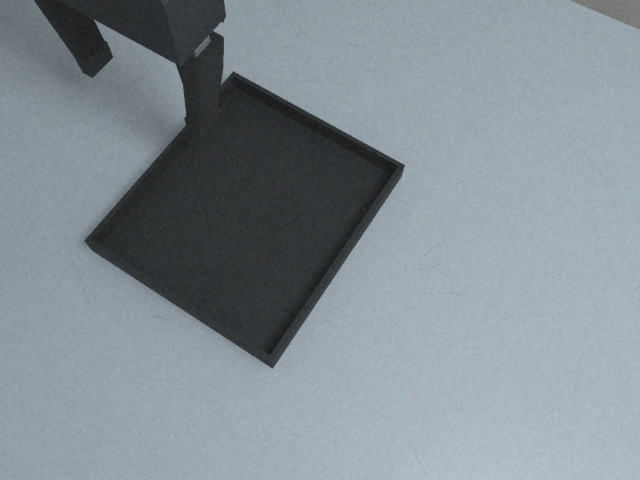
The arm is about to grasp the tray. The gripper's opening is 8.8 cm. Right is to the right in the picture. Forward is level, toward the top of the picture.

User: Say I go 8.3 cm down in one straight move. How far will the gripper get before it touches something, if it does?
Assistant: About 7.4 cm
